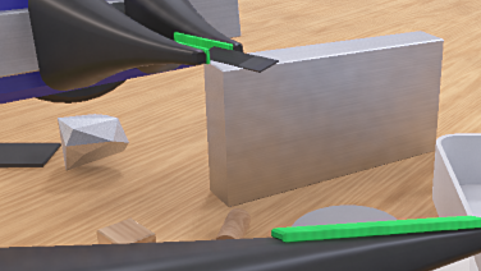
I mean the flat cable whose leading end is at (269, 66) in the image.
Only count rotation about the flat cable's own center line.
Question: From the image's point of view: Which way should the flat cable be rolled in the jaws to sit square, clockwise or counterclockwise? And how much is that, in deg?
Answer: 15° clockwise
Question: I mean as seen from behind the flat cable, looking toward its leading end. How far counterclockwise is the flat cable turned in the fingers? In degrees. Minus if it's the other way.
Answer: -15
